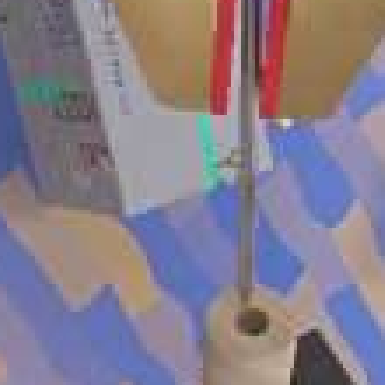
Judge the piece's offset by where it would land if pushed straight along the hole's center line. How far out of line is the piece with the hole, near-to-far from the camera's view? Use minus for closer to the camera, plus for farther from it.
+1.4 mm
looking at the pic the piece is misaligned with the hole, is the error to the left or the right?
to the left
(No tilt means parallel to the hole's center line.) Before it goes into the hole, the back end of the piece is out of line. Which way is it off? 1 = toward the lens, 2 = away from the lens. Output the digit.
2
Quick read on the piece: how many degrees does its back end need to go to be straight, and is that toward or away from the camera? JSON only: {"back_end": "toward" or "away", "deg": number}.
{"back_end": "toward", "deg": 5}
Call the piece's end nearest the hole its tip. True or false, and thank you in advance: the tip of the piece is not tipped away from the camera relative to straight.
True
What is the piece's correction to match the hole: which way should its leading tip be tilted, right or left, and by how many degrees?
Left, 3 degrees
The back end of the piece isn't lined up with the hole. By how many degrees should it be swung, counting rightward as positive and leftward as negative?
+3°
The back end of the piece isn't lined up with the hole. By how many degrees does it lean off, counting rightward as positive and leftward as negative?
-3°
